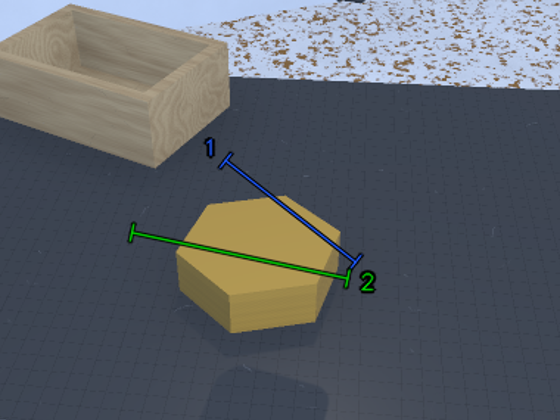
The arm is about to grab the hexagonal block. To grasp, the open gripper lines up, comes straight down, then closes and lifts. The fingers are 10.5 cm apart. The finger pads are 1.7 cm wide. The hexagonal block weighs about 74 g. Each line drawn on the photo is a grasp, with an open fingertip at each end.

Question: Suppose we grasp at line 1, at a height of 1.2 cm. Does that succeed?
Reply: No
